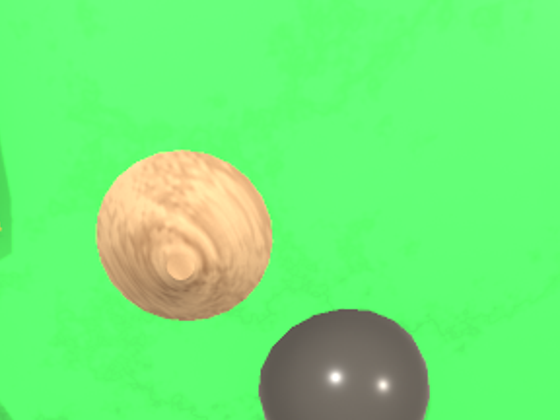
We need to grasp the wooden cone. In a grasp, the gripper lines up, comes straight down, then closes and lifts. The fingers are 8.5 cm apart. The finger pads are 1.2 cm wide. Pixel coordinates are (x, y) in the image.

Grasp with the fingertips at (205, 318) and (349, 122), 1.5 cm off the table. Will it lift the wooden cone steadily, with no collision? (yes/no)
no
